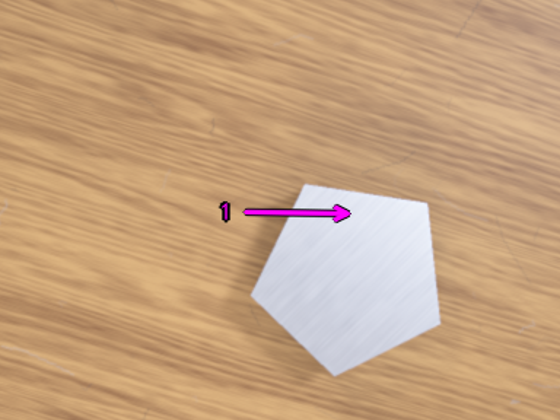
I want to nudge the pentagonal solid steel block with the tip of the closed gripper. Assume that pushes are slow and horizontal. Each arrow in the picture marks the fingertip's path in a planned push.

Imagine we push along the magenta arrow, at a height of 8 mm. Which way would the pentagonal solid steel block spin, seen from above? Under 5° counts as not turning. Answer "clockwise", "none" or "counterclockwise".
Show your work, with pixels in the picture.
The push goes from (246, 212) to (347, 213).
In the picture, it goes mostly right.
The center of mass is at (348, 276).
The push's line passes above the center of mass.
Pushing right, above the center of mass, turns it clockwise.
Answer: clockwise
